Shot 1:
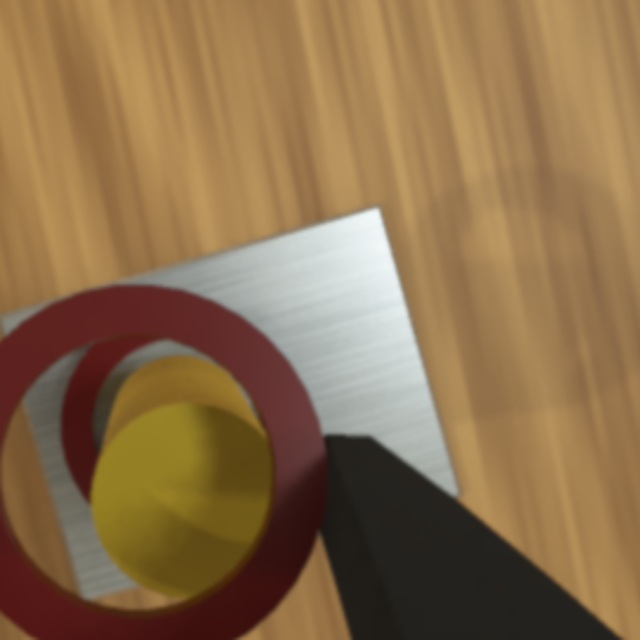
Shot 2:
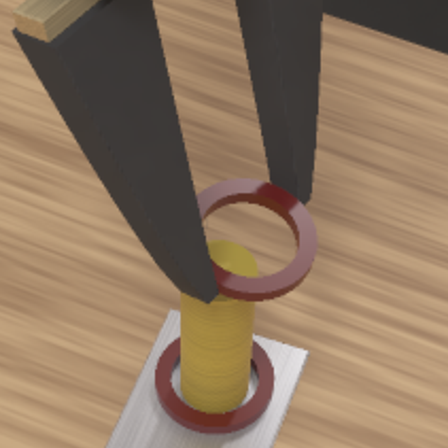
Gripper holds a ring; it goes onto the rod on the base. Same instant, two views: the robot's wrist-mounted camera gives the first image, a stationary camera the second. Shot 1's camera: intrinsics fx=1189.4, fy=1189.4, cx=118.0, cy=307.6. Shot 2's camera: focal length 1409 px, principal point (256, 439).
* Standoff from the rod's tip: 10.4 mm
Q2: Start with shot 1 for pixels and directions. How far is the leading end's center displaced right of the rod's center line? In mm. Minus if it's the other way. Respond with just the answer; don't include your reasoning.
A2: -6.2
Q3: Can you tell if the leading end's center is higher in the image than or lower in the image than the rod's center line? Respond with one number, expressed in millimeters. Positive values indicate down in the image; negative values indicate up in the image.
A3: -5.5
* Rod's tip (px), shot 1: (190, 501)
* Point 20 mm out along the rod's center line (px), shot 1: (195, 544)
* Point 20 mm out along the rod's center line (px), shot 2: (221, 227)
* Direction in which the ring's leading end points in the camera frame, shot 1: [0.03, 0.08, 1.00]
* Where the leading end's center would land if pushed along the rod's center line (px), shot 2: (246, 266)
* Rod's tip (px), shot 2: (219, 270)
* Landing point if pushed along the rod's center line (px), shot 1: (137, 454)
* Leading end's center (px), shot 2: (247, 244)
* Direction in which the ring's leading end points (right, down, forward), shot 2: [-0.15, 0.44, 0.88]
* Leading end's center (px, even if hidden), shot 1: (136, 471)
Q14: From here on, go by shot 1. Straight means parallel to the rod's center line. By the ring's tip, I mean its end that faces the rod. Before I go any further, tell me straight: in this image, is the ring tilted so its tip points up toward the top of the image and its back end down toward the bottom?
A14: No
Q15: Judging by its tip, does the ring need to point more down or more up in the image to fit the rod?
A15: up
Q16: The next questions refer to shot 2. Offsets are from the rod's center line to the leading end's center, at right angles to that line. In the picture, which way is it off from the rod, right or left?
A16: right
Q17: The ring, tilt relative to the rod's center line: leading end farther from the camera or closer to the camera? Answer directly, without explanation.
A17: Farther
